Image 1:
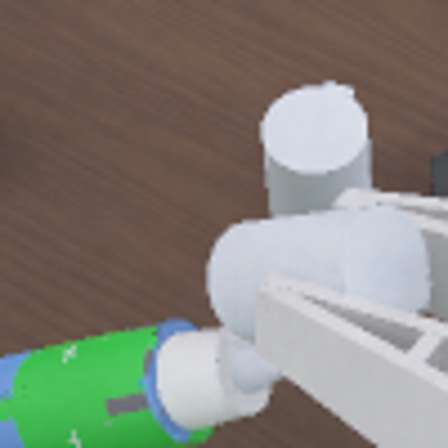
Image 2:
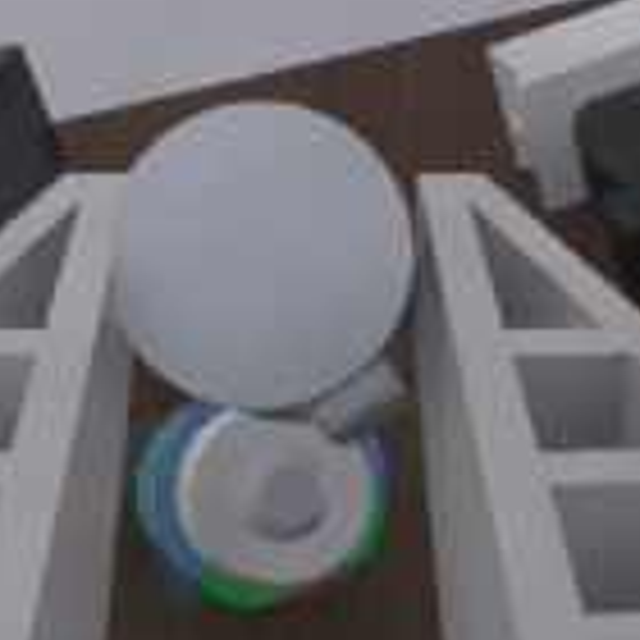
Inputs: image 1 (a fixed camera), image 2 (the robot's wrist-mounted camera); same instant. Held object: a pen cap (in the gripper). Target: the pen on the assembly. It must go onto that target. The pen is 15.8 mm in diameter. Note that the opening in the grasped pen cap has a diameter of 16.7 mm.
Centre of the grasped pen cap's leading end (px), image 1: (250, 282)
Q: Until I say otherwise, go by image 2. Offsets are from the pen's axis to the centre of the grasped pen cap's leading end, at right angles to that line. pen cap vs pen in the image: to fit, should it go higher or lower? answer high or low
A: low
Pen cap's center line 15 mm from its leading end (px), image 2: (278, 278)
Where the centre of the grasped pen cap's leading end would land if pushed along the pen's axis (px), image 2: (294, 300)
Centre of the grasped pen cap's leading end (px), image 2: (296, 298)
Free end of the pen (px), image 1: (283, 361)
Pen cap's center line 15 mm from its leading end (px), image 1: (318, 274)
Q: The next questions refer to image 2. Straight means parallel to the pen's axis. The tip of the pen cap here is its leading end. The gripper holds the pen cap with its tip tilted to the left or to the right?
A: The tip is tilted to the right.
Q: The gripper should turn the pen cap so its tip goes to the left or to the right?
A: So the tip goes to the left.
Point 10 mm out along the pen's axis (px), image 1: (333, 351)
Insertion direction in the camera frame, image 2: [-0.08, 0.26, 0.96]
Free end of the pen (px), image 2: (291, 493)
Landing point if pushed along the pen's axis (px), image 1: (242, 284)
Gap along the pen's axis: 1.7 mm
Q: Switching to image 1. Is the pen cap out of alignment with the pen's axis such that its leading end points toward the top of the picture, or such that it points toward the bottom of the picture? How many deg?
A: 4° up
